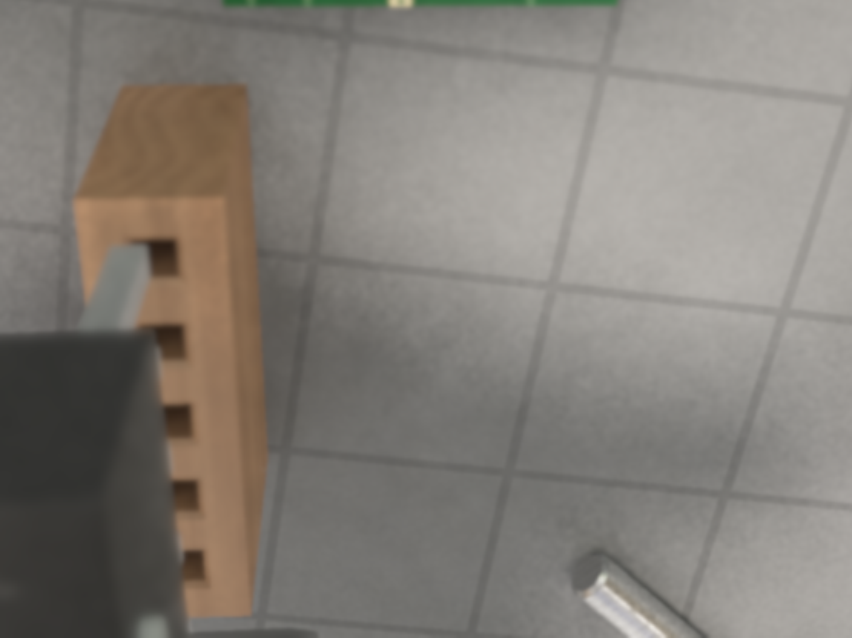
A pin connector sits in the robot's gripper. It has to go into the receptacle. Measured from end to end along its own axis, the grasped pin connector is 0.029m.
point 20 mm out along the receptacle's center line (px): (127,620)
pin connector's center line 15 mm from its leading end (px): (113,617)
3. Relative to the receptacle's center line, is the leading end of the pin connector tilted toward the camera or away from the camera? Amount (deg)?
away, 2.9°
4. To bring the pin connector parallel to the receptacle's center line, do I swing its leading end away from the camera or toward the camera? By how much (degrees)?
toward, 2.9°
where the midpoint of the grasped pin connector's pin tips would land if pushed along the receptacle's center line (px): (177,350)
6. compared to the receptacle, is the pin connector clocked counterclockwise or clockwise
counterclockwise
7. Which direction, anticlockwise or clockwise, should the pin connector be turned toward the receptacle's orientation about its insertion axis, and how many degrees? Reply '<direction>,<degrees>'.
clockwise,1.6
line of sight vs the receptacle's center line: 40.8°
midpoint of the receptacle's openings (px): (169,425)
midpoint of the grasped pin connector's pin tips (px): (153,456)
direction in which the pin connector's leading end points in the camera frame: [-0.03, -0.35, 0.94]
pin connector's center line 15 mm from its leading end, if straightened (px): (115,626)
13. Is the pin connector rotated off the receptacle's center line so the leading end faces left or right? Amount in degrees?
right, 0.9°
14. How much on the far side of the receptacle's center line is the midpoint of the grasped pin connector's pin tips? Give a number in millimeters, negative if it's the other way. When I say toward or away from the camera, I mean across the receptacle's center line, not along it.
-7.6
